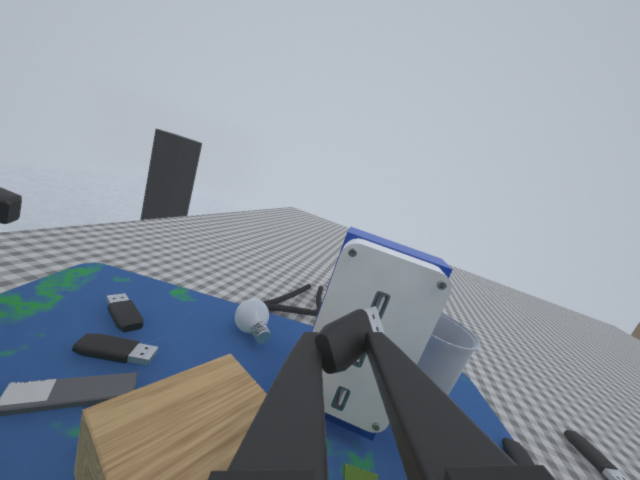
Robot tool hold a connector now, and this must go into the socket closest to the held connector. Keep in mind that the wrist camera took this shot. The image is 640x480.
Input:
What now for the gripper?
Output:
Tilt the connector's rear end 23° right and 10° away from the camera, pivoting on its tip. Roll it 42° clockwise, as seen from its rear end. Move the connector 2 mm right. Then guide it straight in.
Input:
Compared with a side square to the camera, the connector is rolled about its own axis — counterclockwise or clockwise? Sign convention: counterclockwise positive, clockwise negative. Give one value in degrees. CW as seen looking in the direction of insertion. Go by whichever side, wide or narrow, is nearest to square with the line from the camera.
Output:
-19
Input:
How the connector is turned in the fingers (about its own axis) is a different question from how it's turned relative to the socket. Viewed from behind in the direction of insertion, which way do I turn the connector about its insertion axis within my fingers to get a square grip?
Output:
Clockwise
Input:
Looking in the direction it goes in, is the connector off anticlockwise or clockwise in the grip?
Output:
anticlockwise
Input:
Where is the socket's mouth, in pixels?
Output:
(378, 305)
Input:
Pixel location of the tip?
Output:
(376, 320)
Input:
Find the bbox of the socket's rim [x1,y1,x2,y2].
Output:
[369, 292, 388, 318]
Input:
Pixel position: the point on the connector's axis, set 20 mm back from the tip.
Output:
(355, 333)
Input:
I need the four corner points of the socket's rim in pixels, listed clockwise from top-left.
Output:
(378, 292), (388, 296), (379, 318), (369, 314)
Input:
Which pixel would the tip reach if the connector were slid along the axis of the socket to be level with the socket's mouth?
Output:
(375, 306)
